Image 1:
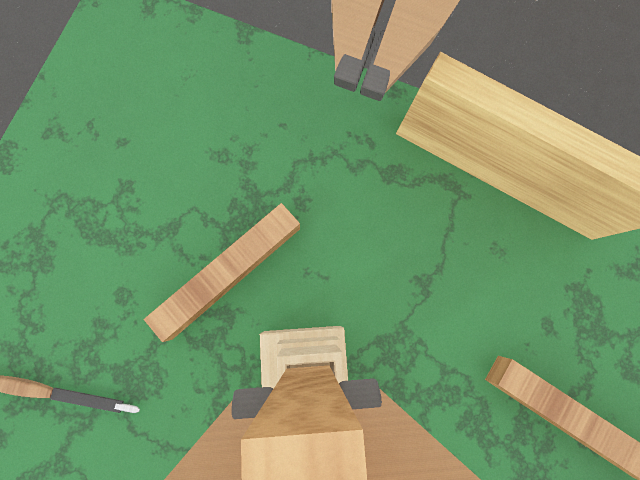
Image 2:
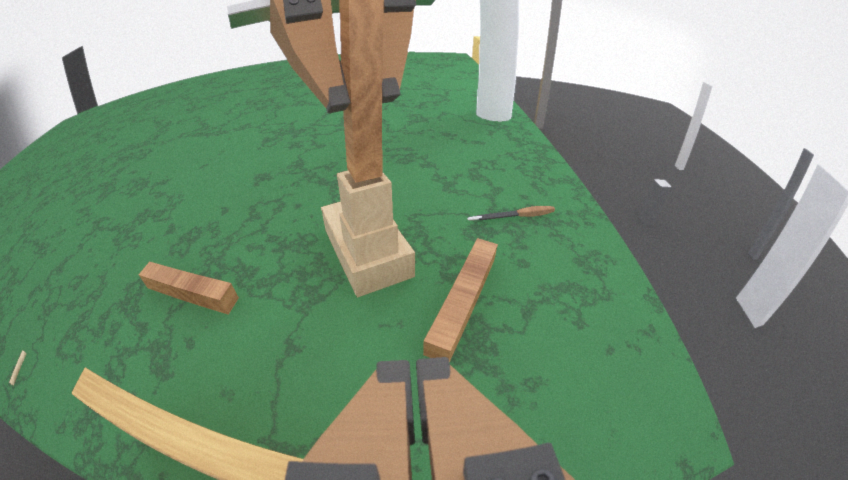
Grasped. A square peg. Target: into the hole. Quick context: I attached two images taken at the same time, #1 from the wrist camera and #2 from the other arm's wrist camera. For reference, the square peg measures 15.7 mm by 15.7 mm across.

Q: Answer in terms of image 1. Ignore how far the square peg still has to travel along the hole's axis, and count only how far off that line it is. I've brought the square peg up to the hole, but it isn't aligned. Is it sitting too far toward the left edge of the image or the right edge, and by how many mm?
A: The left edge, 1 mm

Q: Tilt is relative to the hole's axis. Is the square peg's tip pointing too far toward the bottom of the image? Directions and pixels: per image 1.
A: Yes

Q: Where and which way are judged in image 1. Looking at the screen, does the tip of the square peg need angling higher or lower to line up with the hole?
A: Higher

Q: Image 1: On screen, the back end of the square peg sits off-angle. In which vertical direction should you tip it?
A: Down
